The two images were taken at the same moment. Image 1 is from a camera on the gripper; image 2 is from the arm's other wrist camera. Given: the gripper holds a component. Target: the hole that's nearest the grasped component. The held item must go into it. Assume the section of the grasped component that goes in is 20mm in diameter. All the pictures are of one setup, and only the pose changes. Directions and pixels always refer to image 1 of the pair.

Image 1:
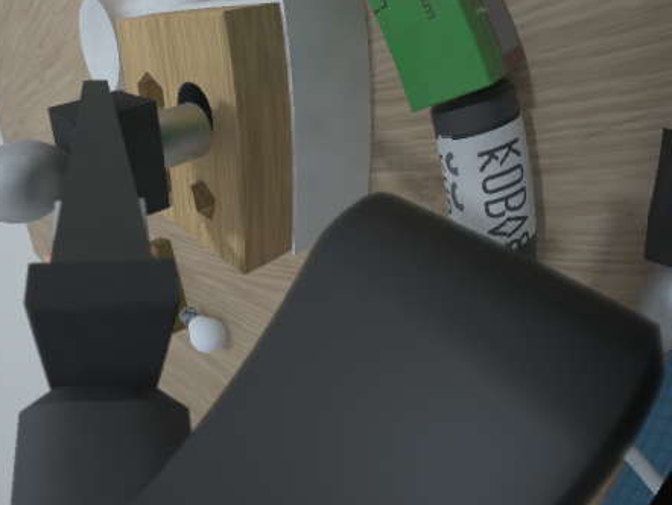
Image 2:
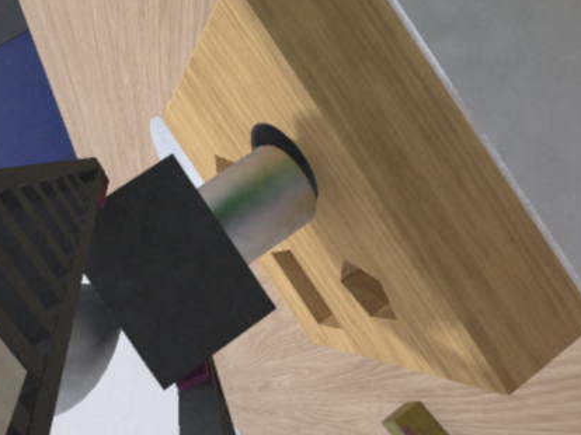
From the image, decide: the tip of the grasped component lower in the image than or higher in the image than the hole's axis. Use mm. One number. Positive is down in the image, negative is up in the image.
5.8

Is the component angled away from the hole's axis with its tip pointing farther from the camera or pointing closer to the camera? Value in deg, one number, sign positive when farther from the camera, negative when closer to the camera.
0

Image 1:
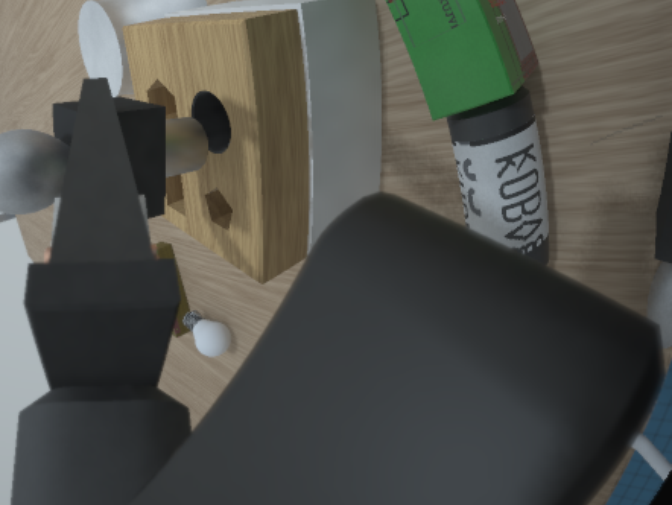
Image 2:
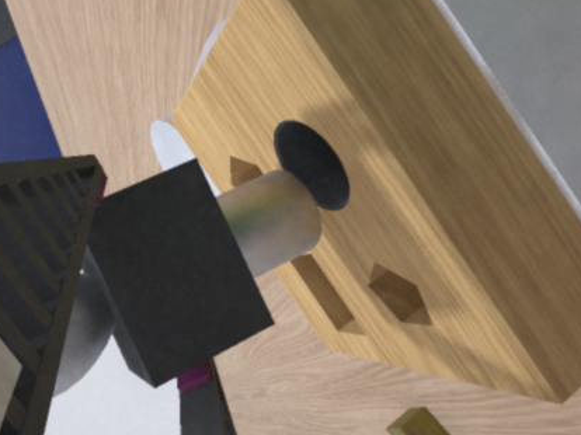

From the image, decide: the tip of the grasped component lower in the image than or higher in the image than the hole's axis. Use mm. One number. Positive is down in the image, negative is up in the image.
5.1

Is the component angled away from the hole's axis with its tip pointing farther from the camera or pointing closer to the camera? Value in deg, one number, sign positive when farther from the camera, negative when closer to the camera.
7

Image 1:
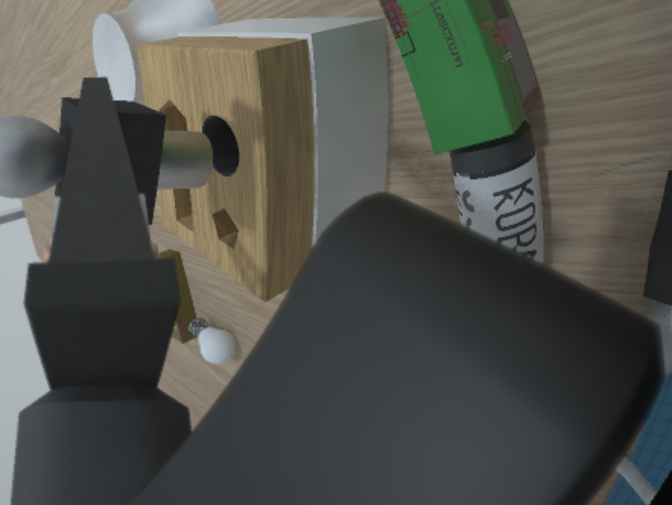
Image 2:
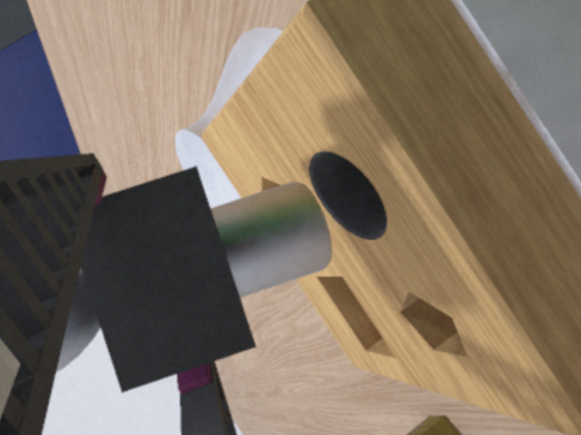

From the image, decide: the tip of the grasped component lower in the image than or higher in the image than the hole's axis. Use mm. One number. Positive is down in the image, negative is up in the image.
2.3

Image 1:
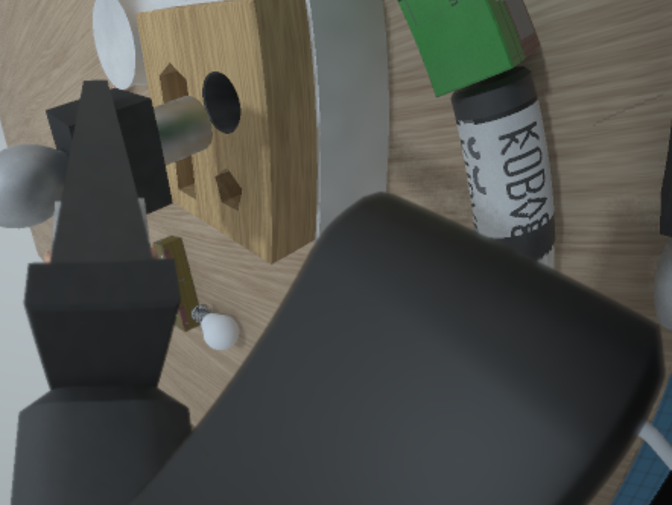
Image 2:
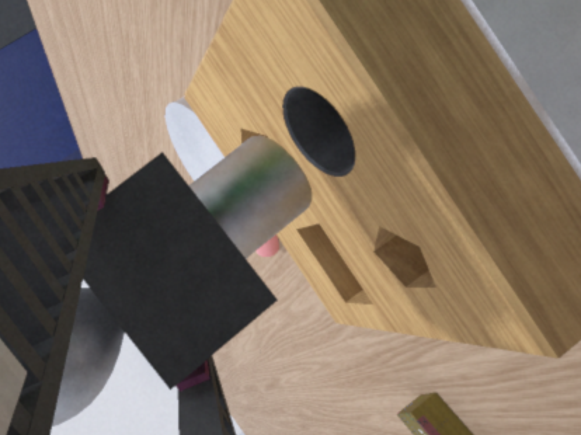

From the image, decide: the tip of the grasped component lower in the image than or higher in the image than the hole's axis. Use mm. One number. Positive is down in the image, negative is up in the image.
4.3

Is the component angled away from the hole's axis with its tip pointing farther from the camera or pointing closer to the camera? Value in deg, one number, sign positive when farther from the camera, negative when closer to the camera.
-2

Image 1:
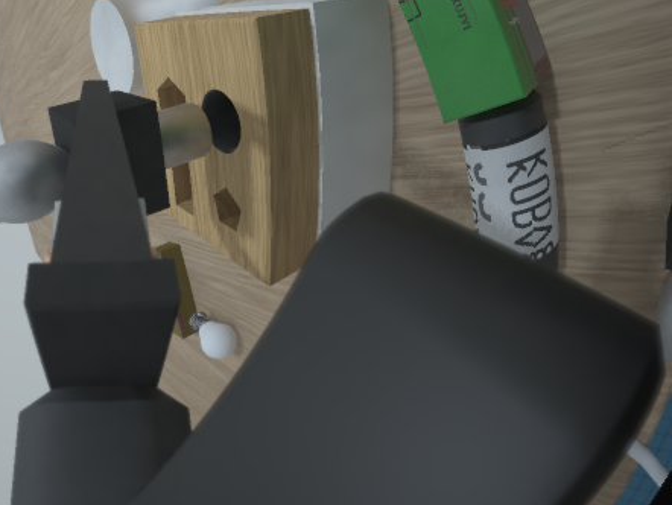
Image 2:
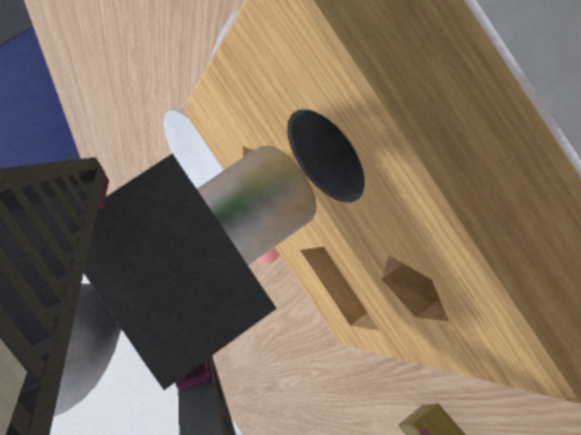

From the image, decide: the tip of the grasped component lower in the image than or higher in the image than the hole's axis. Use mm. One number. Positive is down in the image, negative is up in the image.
0.0

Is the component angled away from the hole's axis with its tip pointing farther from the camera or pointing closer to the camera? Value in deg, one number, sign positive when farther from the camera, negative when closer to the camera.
0

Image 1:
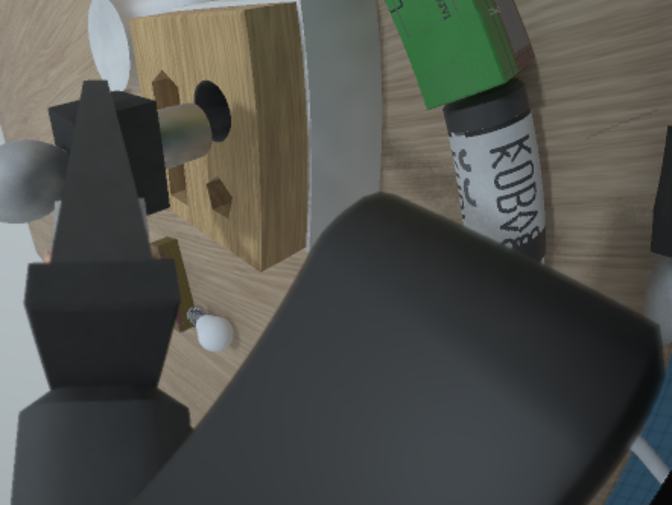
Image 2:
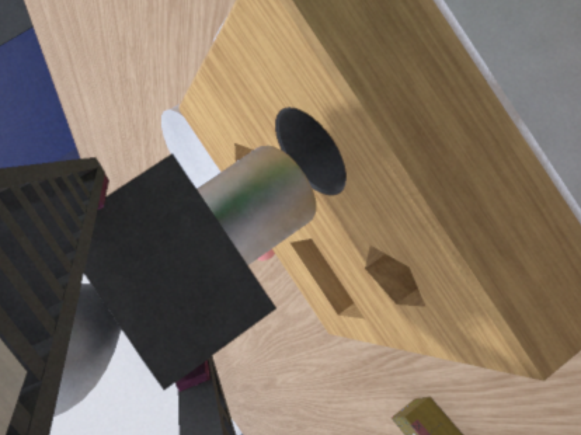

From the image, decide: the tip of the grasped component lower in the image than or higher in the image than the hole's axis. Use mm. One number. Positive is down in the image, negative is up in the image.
4.6

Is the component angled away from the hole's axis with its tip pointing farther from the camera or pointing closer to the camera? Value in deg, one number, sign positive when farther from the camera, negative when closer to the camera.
0
